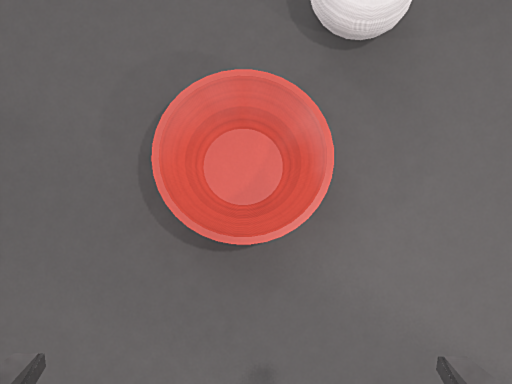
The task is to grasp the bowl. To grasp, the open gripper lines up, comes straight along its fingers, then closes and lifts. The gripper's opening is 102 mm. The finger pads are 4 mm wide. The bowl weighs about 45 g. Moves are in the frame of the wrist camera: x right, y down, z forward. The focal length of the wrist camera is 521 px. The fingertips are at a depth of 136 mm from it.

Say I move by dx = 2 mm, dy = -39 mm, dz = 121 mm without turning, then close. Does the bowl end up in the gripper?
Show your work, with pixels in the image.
Open fingertips: (149, 201) and (356, 204)
Their height above the table: 23 mm
Way in: clear.
The fingers overlap it by 7 mm from their tips.
They meet a corner or a slope.
That's too steep for friction to hold.
Answer: No

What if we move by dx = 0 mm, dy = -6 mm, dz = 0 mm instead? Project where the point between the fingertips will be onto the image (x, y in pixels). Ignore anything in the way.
(242, 339)
